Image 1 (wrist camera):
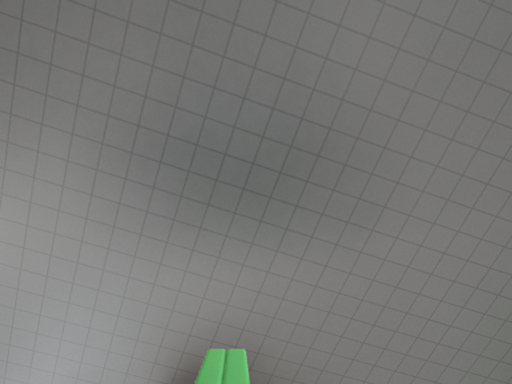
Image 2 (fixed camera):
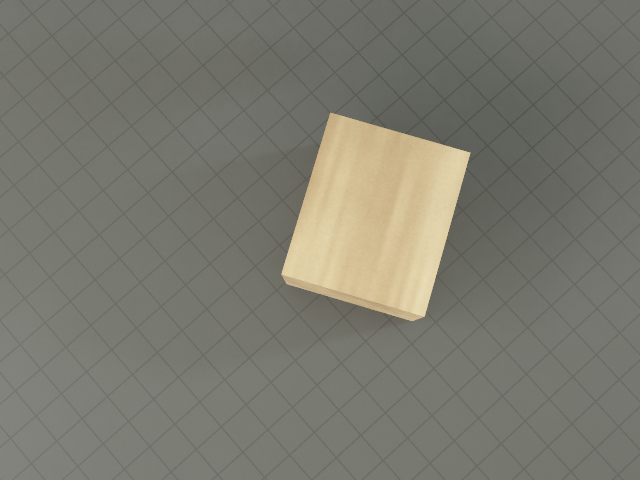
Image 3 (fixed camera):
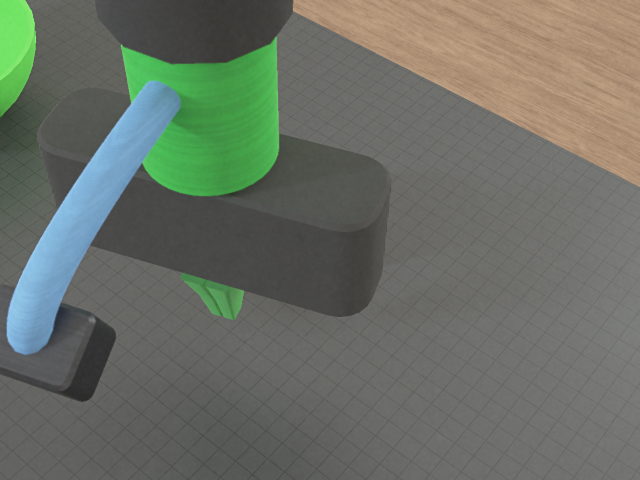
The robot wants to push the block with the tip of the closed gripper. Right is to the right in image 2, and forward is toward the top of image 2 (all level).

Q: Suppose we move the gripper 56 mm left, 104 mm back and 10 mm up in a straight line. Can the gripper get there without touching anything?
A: Yes
